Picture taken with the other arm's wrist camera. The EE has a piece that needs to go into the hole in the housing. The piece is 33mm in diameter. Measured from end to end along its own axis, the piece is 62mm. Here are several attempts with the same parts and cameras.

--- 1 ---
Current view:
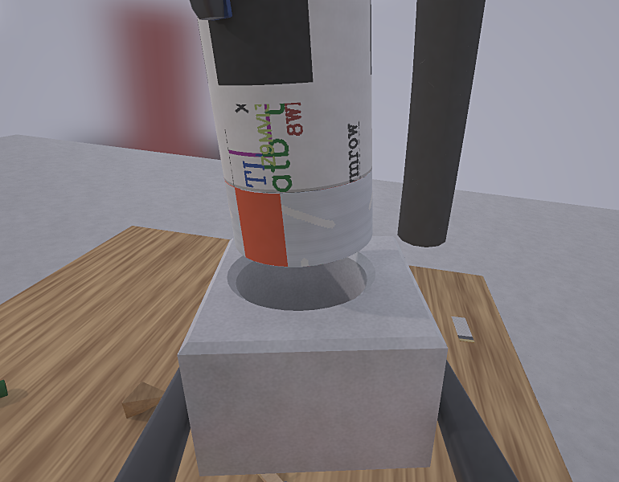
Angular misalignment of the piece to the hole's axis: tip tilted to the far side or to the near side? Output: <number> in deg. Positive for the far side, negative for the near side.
1
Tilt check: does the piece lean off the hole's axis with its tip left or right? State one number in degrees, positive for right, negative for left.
3
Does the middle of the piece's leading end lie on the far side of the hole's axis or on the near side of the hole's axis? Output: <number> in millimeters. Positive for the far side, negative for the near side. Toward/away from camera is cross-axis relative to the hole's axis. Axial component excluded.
-2.5
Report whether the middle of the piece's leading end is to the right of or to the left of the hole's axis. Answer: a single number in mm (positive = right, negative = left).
0.8
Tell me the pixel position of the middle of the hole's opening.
(302, 269)

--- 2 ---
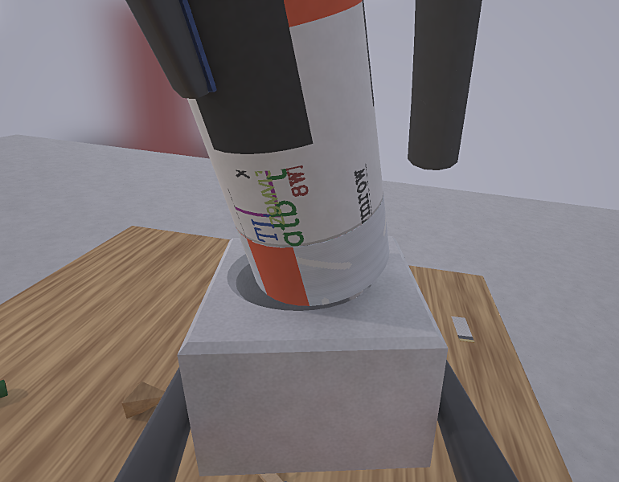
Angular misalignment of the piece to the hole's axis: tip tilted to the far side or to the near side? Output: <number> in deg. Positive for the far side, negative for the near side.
13
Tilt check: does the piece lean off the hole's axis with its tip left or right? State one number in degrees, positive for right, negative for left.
10
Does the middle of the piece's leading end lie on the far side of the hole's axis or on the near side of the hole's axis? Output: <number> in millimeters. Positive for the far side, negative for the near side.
-4.8
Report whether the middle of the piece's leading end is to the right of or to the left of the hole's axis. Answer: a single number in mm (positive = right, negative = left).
4.8
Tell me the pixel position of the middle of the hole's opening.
(302, 269)

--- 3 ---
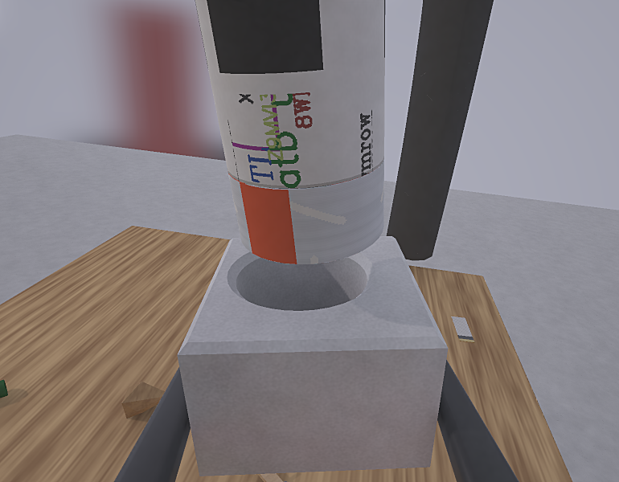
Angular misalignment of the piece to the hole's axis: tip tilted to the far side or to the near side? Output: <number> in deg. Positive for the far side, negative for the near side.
5
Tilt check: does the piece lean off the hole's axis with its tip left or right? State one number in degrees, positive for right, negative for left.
4
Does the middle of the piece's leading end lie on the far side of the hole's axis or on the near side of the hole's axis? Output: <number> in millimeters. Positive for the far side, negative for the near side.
-5.6
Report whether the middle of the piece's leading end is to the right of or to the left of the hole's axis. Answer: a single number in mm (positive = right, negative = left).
2.7
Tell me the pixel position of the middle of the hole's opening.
(302, 269)

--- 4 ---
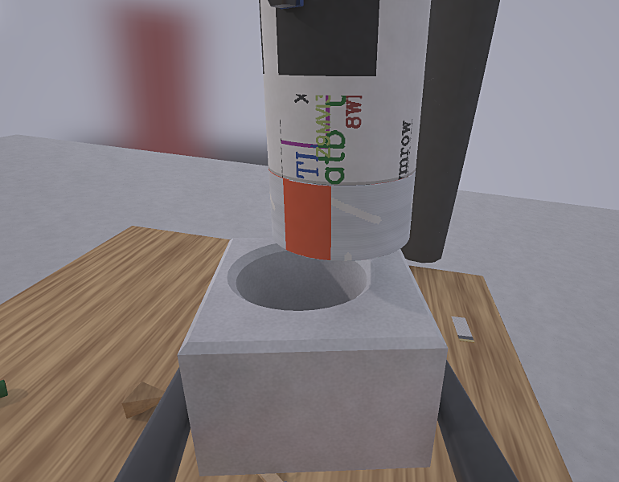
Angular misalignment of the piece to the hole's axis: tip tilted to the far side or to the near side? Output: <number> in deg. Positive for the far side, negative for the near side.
0
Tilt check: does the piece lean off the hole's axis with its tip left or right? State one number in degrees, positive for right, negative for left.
0
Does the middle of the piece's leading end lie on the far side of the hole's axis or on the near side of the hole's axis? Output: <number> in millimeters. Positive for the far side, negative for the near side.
-2.4
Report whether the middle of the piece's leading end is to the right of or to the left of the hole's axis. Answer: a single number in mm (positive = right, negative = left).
9.7
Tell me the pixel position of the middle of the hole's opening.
(302, 269)

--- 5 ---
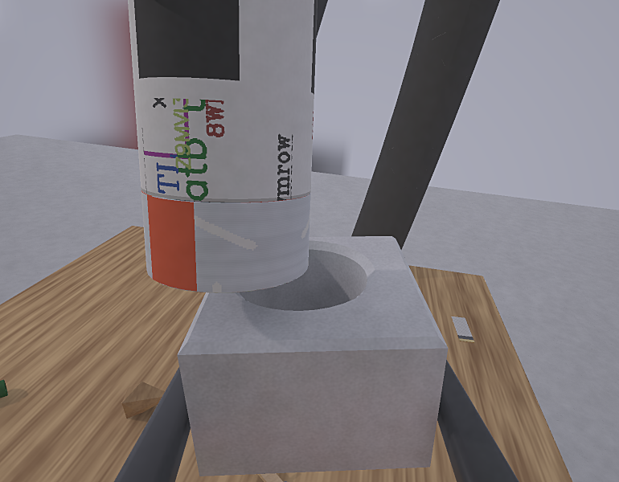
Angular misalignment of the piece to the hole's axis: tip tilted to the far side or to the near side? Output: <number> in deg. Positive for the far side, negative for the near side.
-9
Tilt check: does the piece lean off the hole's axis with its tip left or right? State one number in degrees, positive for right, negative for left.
-4
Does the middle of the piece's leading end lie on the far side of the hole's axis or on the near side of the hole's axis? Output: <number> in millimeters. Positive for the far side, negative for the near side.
-12.9
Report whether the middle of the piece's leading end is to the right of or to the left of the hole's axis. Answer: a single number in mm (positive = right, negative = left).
-16.4
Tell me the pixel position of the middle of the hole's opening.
(302, 269)

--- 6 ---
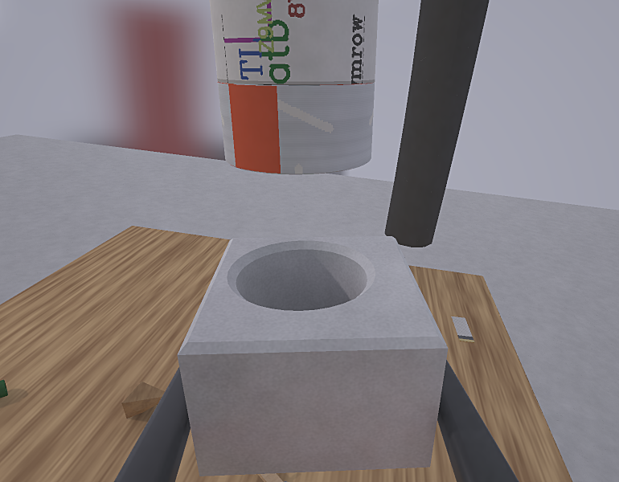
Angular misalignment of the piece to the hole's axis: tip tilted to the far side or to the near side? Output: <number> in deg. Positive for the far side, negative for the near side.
0
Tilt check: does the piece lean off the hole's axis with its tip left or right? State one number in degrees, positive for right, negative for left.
0
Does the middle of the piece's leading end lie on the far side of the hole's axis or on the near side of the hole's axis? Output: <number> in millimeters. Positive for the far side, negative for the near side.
0.0
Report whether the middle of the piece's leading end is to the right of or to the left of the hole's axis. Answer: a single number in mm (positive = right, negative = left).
0.0
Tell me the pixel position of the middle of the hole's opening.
(302, 269)

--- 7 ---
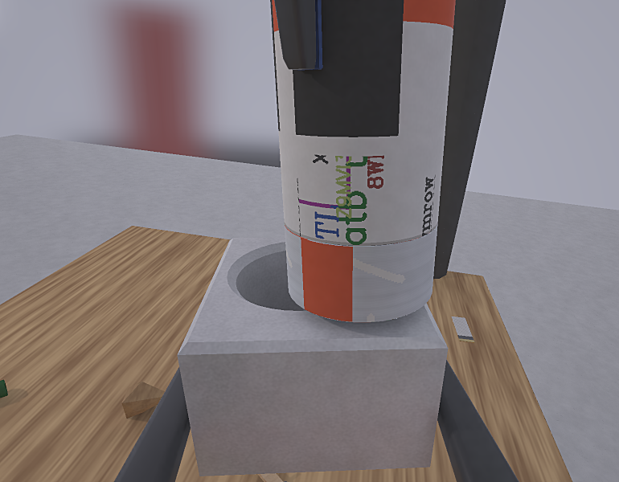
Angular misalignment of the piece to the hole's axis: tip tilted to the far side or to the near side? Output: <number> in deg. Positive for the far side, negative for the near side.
-3
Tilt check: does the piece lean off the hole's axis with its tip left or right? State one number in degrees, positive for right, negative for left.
1
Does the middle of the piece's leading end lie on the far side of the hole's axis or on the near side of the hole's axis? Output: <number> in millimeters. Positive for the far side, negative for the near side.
-10.9
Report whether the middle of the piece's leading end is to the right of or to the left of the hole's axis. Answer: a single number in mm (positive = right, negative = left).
14.1
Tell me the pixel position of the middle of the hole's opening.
(302, 269)

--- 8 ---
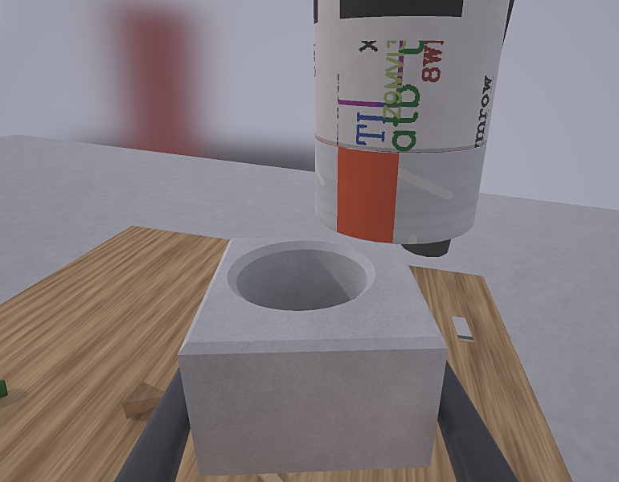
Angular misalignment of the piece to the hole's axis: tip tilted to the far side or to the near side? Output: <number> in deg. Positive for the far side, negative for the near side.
0
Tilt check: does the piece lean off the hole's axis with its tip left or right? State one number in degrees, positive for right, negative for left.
0
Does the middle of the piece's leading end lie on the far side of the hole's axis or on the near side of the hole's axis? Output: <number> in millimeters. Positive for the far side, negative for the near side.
-10.9
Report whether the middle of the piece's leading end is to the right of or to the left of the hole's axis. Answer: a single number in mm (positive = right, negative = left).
21.0
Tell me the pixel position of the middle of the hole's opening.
(302, 269)
